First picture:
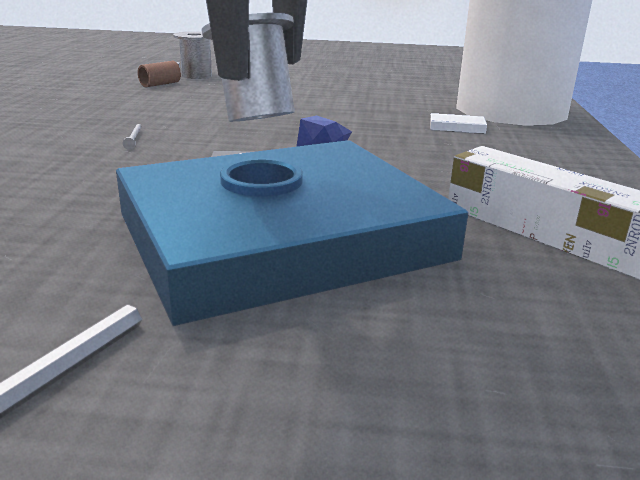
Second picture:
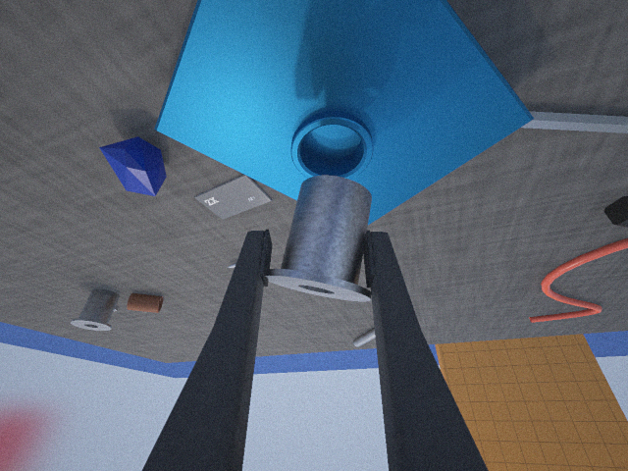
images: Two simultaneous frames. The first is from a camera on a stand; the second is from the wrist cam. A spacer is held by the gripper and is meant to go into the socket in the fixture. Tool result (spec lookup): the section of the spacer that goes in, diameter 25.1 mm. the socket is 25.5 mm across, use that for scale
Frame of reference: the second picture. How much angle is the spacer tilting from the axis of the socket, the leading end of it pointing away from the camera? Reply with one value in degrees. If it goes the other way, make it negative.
-16
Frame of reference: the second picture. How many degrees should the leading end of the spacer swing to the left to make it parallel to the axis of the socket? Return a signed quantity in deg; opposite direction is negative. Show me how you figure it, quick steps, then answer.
Leading end at (335, 194)
30 mm back along its center line: (318, 278)
If it were straight, that would be at (338, 271)
The difference has a component of 21.1 px to the left
At about 3.29 px/mm, that's 21.1 / 3.29 = 6.4 mm
Its rear end leans asin(6.4 / 30) = 12° that way, so its leading end points to the right
=> 12
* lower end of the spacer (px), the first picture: (261, 116)
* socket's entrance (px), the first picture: (261, 171)
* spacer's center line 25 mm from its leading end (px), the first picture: (251, 48)
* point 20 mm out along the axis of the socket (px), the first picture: (260, 121)
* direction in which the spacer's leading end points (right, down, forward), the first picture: [0.14, 0.98, 0.15]
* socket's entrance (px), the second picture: (331, 154)
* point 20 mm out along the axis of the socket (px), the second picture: (333, 191)
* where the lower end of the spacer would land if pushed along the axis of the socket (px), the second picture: (334, 152)
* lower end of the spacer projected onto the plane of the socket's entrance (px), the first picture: (262, 172)
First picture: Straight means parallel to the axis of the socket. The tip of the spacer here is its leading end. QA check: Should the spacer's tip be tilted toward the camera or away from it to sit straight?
The tip should be tilted 18° away from the camera.
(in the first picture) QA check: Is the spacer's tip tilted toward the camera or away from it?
The tip is tilted 18° toward the camera.
